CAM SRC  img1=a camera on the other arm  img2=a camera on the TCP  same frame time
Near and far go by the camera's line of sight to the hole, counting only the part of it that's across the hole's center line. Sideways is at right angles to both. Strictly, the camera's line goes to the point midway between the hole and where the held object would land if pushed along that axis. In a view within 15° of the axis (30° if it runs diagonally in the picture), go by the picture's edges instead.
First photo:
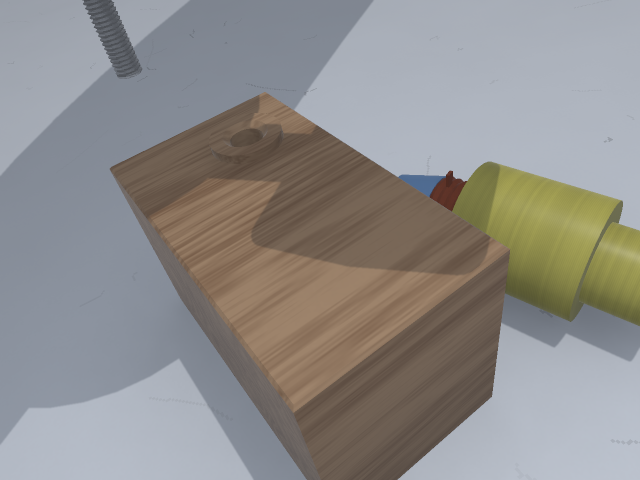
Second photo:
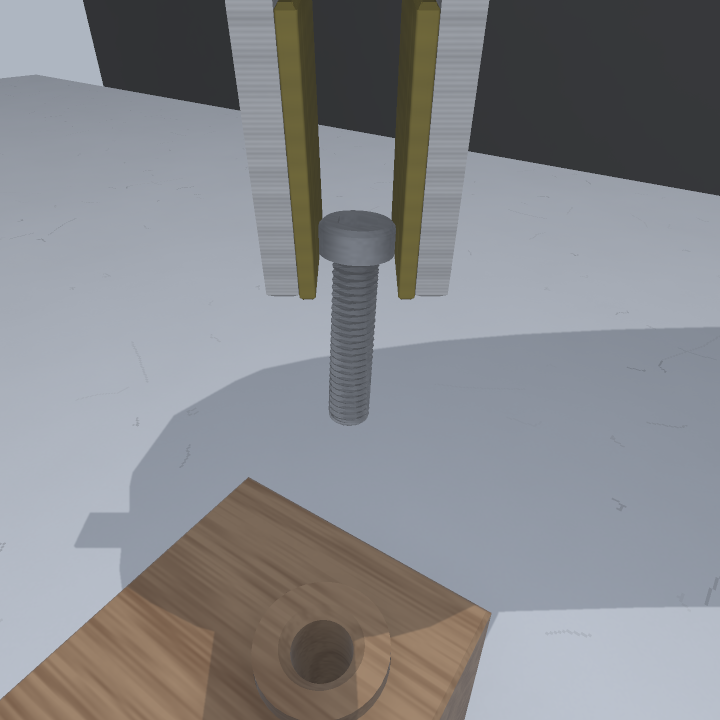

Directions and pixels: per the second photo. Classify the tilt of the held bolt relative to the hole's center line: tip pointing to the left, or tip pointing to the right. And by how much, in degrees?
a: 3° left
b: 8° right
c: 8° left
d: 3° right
a

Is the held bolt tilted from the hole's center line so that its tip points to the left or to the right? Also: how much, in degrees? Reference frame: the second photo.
3° left

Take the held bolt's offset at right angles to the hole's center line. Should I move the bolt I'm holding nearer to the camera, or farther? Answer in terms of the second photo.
I should move it nearer.

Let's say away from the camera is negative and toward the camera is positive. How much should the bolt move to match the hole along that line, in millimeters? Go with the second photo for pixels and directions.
+27 mm

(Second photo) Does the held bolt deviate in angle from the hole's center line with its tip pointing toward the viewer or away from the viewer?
toward
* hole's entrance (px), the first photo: (245,133)
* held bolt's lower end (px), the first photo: (130,73)
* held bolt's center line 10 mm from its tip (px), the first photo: (110,29)
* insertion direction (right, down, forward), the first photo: [0.15, 0.72, 0.68]
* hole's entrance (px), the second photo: (321,644)
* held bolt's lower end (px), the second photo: (348,414)
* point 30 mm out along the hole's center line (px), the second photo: (308,461)
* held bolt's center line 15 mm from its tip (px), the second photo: (352,323)
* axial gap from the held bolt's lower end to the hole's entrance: 12 mm
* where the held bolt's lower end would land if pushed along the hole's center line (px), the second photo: (349,470)
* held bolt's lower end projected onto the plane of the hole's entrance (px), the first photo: (150,118)
